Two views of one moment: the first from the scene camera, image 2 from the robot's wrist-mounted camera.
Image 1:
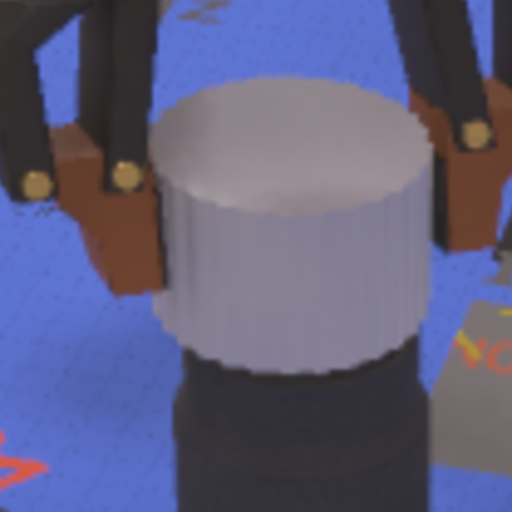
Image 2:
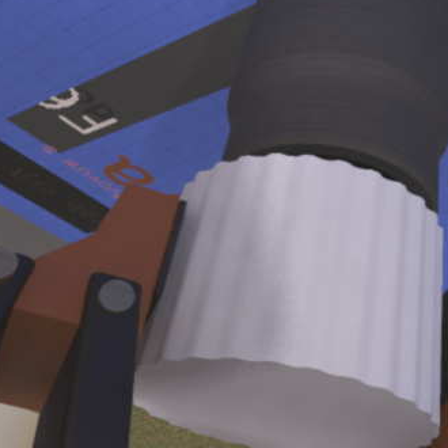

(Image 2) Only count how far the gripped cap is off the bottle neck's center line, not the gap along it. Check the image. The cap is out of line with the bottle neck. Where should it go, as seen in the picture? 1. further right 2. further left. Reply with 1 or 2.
1
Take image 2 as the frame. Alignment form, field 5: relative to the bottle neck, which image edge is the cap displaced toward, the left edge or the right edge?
Left edge
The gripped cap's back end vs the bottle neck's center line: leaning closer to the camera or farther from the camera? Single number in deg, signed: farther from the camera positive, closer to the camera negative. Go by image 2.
0
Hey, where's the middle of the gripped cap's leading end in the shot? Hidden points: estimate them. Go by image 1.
(291, 299)
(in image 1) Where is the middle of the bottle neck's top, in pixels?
(301, 319)
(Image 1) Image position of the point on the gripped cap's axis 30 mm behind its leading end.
(289, 150)
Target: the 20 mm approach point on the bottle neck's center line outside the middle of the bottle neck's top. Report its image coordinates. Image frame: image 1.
(300, 222)
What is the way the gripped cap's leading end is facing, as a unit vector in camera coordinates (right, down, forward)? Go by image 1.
[-0.07, 0.78, 0.63]
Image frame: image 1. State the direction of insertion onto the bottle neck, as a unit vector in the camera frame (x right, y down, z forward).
[-0.07, 0.78, 0.63]
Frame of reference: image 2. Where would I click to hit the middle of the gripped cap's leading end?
(310, 228)
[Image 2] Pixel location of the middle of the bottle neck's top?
(325, 205)
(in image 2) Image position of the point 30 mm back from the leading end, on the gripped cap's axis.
(281, 404)
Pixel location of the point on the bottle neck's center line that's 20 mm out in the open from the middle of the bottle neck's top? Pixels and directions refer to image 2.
(309, 310)
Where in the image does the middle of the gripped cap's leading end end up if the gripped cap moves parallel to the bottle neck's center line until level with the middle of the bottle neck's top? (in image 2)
(314, 204)
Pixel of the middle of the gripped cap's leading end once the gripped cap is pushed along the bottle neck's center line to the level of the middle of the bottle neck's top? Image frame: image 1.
(291, 323)
